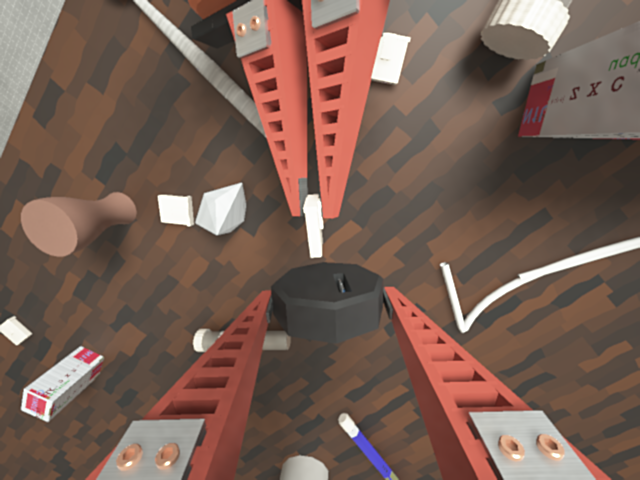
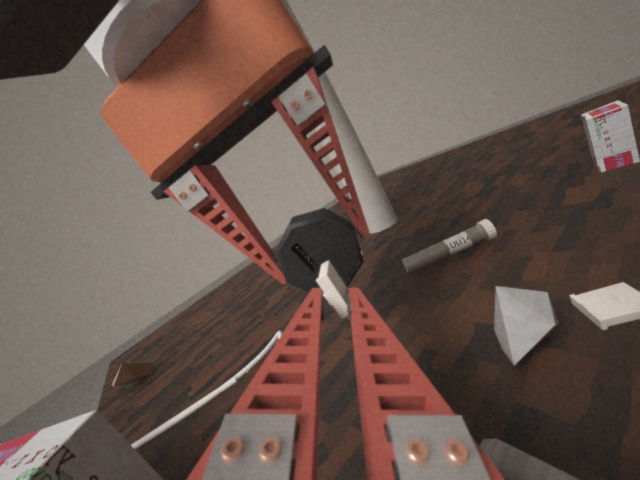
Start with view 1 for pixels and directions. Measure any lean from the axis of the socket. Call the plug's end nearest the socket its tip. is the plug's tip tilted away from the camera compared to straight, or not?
yes
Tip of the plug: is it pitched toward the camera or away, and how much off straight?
Away, 9°
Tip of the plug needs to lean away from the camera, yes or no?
No
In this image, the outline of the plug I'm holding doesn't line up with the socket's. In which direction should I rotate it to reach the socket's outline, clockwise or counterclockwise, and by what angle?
Counterclockwise, 6°.
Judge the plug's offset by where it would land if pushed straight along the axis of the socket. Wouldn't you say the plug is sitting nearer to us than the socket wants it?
No
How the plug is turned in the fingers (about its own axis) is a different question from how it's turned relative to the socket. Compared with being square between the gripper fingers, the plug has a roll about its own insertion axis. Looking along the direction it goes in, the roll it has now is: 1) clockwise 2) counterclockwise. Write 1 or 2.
2
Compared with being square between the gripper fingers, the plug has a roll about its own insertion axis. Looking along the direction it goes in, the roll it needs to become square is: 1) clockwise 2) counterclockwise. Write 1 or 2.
1
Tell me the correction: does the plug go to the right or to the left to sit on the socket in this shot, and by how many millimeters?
To the right, 11 millimeters
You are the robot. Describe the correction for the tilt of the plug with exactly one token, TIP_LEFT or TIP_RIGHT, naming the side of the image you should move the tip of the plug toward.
TIP_LEFT
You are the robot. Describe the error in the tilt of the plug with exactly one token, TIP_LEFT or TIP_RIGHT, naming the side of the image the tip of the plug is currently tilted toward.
TIP_RIGHT
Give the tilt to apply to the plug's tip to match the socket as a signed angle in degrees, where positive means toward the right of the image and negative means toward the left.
-3°
